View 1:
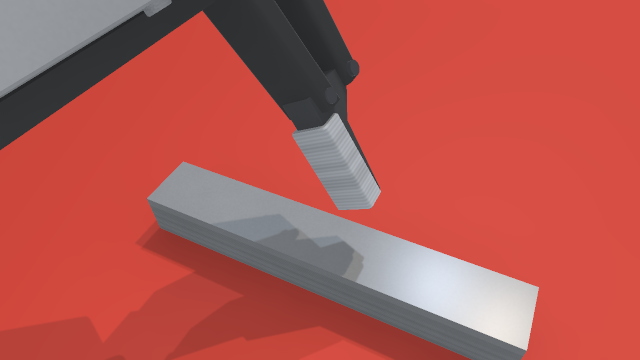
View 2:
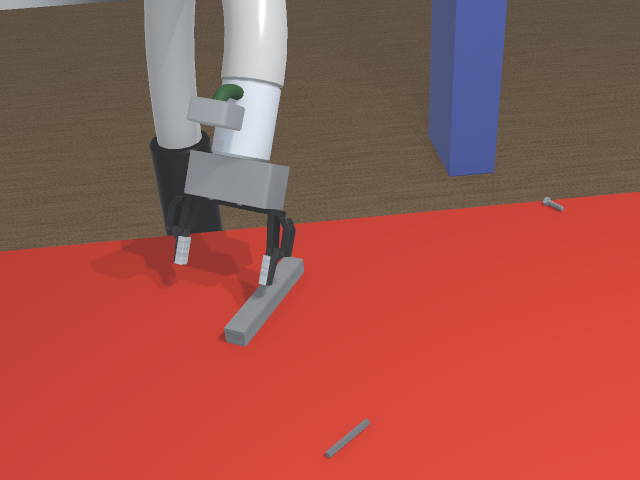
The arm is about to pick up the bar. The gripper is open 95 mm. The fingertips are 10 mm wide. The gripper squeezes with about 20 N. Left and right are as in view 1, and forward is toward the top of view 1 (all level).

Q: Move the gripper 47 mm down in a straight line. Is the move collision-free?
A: No.
